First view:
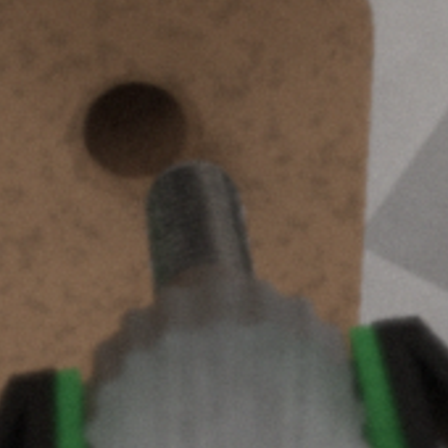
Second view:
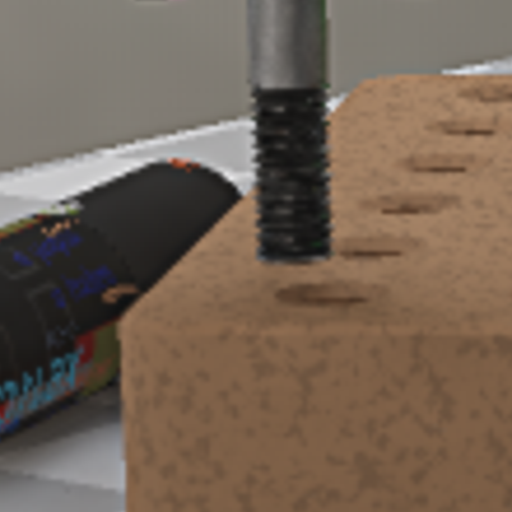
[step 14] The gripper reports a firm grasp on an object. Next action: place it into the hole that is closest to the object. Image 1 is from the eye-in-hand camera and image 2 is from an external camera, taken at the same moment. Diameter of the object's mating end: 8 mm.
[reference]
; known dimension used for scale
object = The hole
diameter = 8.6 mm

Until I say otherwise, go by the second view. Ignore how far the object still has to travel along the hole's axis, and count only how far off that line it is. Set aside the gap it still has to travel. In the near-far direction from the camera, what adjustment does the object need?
Move it nearer the camera.
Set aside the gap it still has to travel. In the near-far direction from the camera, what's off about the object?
It's too far from the camera.
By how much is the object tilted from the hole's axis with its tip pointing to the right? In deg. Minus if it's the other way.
0
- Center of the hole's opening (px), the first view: [136, 137]
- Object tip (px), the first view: [192, 201]
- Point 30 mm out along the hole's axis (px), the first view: [154, 326]
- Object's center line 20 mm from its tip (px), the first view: [210, 327]
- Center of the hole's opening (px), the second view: [332, 293]
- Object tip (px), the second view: [295, 258]
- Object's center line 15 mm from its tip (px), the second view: [289, 106]
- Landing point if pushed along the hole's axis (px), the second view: [295, 283]
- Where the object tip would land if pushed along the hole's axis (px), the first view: [190, 187]
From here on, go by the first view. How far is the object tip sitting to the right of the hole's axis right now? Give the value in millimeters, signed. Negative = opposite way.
+3.9
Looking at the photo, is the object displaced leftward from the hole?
No
